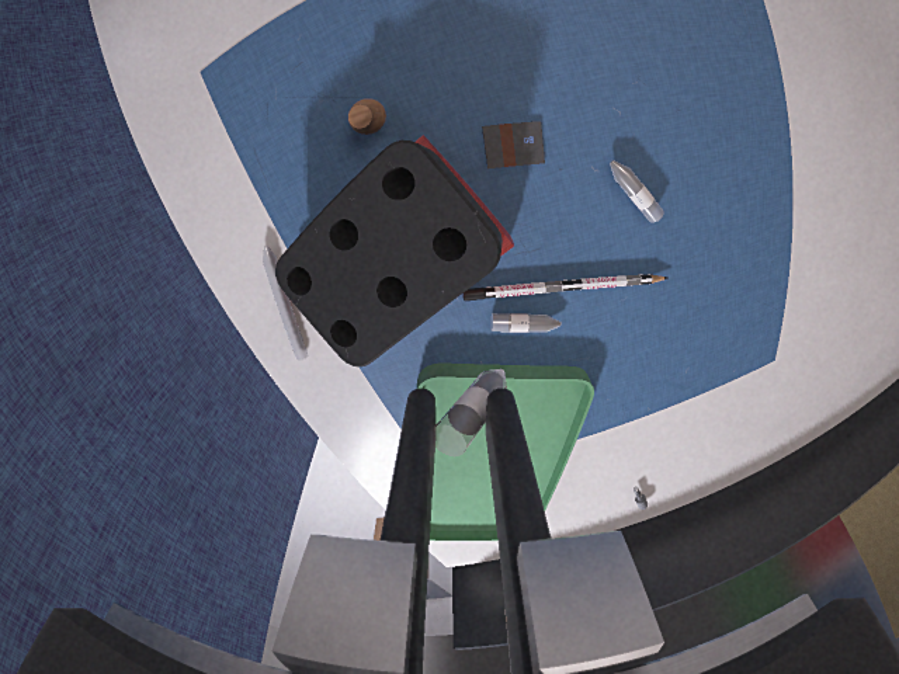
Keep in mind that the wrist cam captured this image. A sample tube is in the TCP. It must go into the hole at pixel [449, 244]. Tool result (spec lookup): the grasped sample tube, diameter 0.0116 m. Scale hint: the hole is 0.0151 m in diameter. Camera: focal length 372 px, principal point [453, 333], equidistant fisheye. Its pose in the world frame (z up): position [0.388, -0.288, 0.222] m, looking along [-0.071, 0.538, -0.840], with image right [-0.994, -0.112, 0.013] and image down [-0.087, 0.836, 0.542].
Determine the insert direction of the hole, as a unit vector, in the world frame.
[-0.18, 0.17, -0.97]

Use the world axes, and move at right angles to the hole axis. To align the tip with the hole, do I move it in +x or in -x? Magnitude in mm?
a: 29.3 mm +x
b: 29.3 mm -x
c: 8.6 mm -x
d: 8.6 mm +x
a

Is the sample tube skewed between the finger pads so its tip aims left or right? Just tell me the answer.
right

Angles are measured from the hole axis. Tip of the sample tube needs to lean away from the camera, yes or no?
Yes

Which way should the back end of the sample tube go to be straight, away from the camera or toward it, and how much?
Toward the camera, 6 degrees.

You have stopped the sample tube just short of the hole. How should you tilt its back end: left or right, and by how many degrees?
Right, 17°

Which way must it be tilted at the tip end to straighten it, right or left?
left

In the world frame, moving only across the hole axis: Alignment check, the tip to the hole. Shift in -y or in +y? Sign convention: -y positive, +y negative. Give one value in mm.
39.5

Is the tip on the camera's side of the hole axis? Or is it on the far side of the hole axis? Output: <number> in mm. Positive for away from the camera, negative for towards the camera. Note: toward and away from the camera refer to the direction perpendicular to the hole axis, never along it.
35.9
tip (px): [501, 372]
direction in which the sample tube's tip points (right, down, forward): [0.44, -0.35, 0.83]
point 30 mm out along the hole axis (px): [436, 256]

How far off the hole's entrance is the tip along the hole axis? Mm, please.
Hard to tell from nearly end-on: about 25 to 43 mm. A side view would settle it.
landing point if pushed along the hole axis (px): [503, 340]
